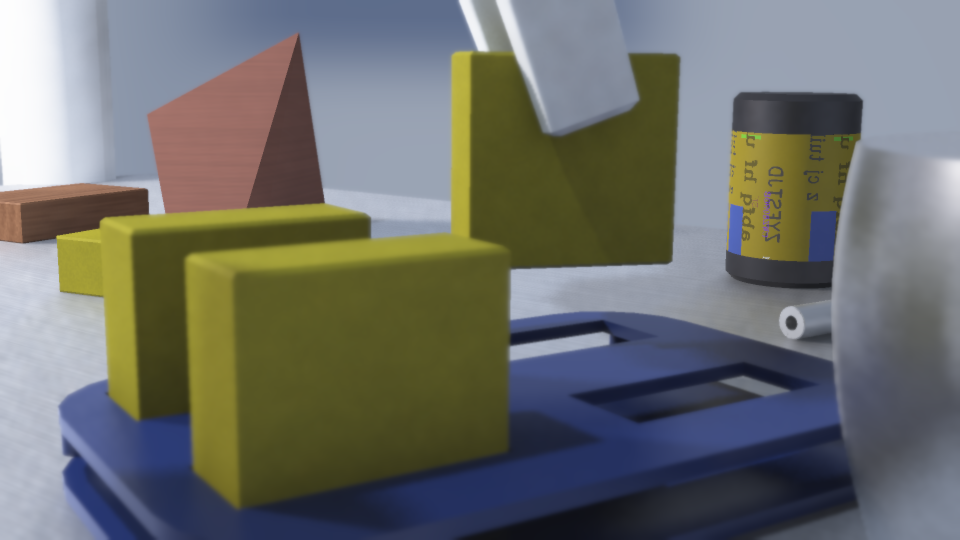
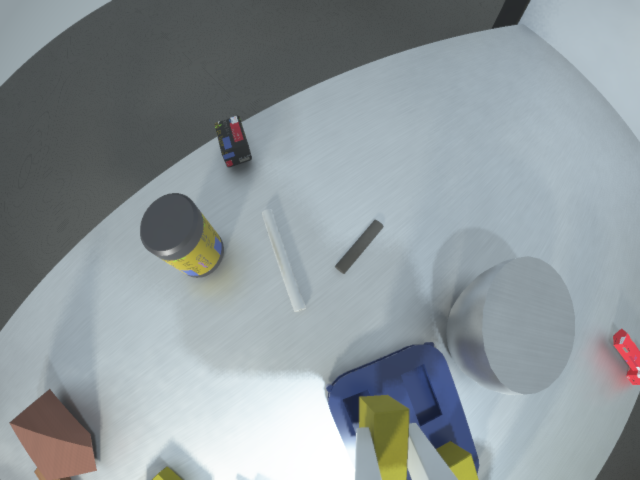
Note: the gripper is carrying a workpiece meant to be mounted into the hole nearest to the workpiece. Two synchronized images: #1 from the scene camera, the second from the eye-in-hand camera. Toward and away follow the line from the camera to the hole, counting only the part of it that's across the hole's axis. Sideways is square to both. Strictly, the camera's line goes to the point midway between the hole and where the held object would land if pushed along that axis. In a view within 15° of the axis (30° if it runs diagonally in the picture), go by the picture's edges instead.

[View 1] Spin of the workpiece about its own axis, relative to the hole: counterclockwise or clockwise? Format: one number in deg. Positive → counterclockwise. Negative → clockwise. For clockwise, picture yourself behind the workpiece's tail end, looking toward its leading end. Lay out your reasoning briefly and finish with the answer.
Across its leading end, its midline runs from x=463, y=263 to x=652, y=257
Matched to the hole, that would run from x=476, y=269 to x=635, y=252
So it's rolled about 20° clockwise
=> -20

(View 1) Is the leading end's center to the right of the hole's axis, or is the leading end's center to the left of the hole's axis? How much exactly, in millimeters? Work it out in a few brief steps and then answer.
Leading end at x=559, y=260, hole at x=550, y=340
Gap along the axis ≈ 16.0 mm
Pushed straight in, it lands at x=558, y=340
Its miss has a component of 7.3 px right
Scale that way ≈ 5.11 px/mm
Offset = 7.3 / 5.11 = 1.4 mm
=> 1.4 mm right
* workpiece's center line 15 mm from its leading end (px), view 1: x=561, y=183
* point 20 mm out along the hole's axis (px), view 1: x=552, y=239
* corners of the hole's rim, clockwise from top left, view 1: x=438, y=343, x=603, y=319, x=659, y=336, x=489, y=364
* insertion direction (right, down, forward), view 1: [-0.01, 0.98, 0.18]
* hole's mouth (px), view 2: x=366, y=421
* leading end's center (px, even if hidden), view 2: x=373, y=426
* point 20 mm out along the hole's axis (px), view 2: x=372, y=430
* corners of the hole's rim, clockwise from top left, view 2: x=342, y=399, x=368, y=389, x=388, y=441, x=363, y=452
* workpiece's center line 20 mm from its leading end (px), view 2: x=381, y=437
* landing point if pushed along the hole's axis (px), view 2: x=367, y=419
